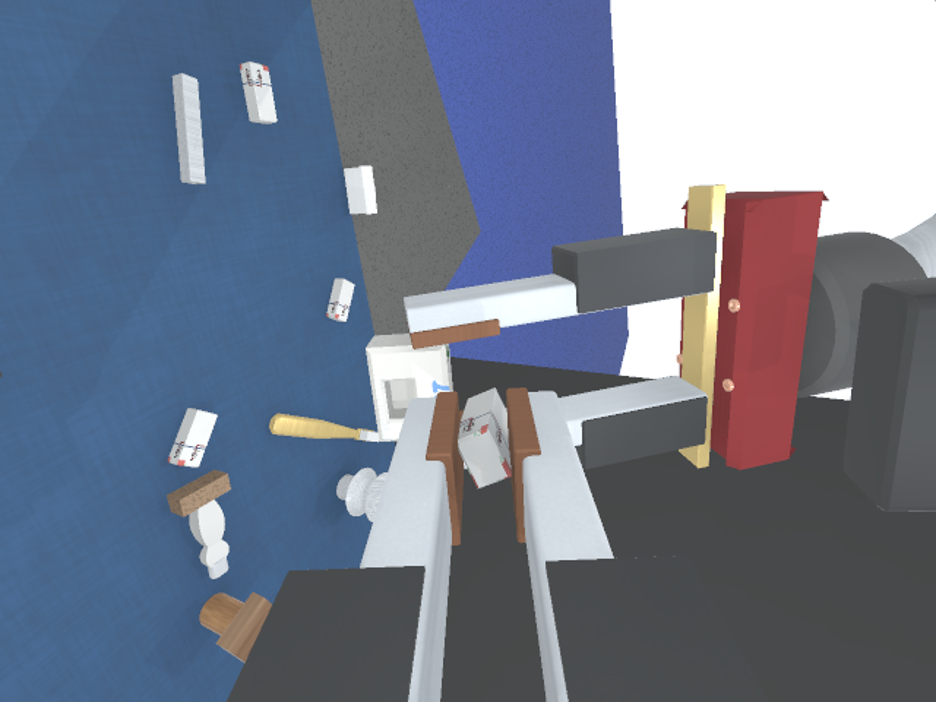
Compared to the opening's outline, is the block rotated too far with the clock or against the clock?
against
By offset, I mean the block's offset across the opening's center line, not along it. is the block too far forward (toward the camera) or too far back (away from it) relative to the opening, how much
too far forward, 9.8 mm
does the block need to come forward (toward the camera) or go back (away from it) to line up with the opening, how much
back, 9.8 mm
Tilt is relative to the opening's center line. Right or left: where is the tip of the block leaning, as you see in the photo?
right
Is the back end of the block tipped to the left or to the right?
left
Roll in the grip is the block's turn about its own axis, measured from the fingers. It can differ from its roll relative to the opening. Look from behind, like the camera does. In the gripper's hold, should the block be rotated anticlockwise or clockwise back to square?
It should be rotated clockwise by 22 degrees.
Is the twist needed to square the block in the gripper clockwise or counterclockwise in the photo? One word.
clockwise
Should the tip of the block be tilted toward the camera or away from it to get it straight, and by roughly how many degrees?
Toward the camera, 5°
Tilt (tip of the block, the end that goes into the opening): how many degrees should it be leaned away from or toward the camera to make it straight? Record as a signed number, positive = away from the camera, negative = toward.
-5°
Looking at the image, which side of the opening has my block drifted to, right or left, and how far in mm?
Right, 33.0 mm
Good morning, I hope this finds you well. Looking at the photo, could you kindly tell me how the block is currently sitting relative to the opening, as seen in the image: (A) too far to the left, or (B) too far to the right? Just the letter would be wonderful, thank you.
B
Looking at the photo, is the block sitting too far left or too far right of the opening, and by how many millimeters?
Too far right, 33.0 mm
